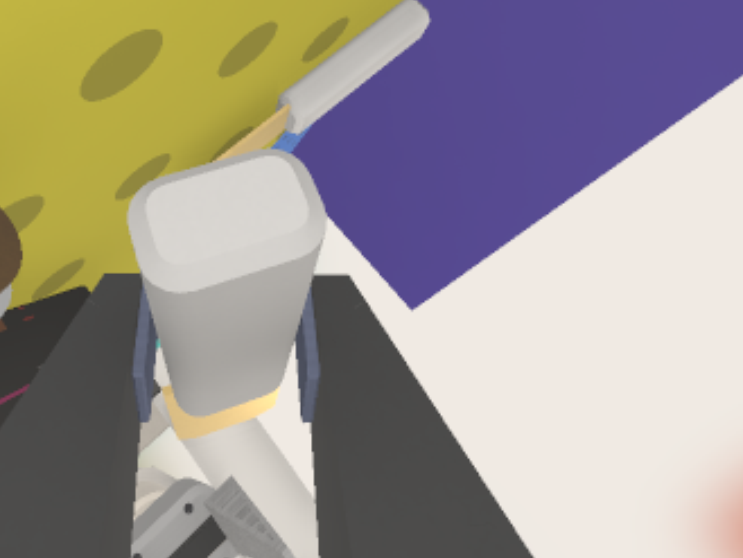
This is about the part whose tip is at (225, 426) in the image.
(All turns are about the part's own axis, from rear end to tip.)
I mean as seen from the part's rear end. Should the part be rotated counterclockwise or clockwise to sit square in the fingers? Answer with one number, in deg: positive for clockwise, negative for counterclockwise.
18

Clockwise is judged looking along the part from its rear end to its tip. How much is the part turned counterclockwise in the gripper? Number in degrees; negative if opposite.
18

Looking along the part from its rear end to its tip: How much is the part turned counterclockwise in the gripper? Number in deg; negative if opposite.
18
